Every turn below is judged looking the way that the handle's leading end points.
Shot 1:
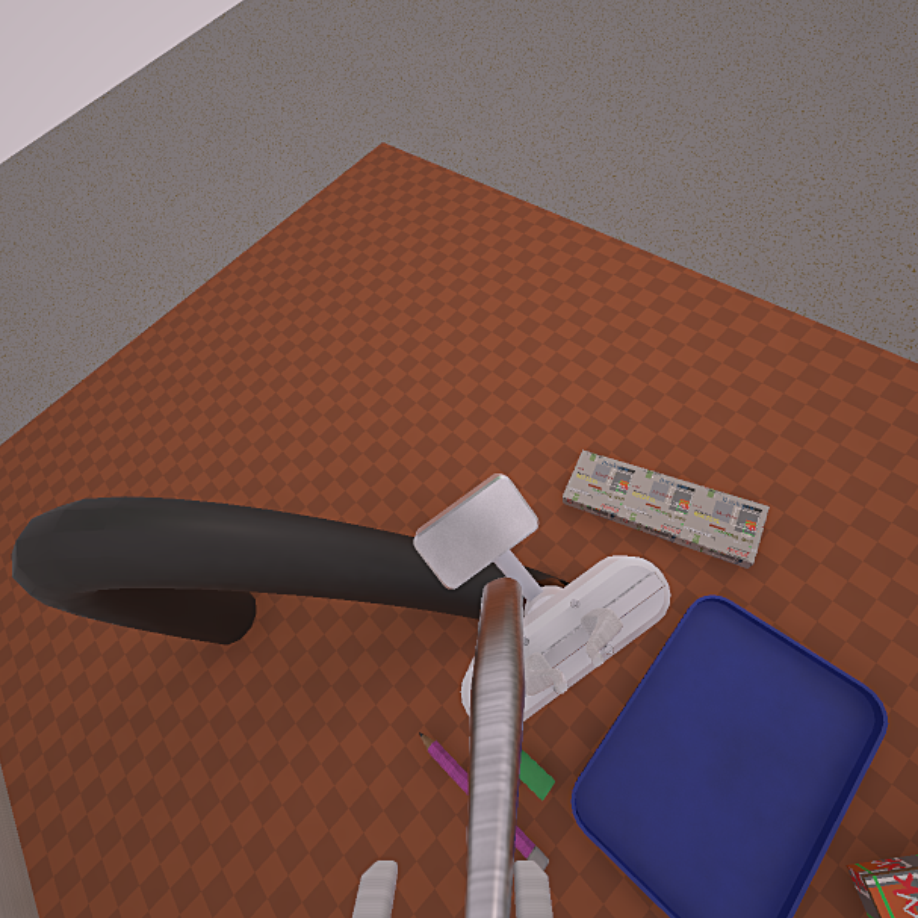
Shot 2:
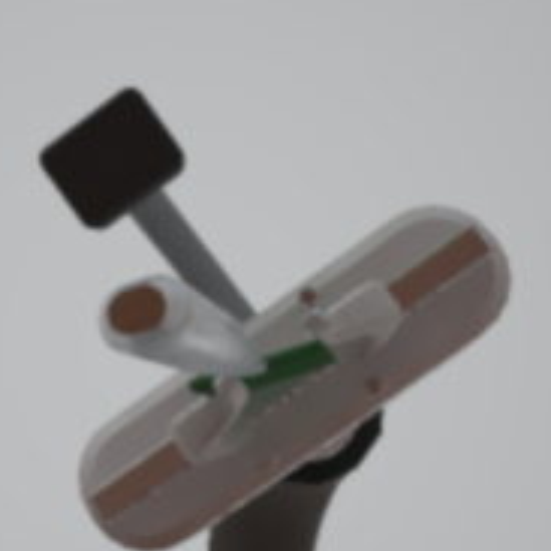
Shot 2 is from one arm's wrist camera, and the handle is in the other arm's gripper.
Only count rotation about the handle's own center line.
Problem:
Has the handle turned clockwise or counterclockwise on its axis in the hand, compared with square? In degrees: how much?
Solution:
Counterclockwise, 18°

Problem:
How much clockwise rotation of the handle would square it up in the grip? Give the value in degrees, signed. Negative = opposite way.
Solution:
18

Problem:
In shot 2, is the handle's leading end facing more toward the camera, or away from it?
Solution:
Toward

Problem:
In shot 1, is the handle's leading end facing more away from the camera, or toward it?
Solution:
Away
